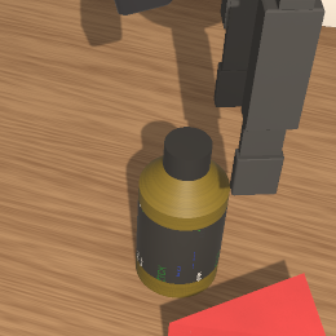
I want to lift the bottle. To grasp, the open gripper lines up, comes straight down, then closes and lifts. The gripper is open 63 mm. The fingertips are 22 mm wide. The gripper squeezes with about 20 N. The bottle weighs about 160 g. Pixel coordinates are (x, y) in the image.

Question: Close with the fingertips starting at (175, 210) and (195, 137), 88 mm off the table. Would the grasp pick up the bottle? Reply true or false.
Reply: true
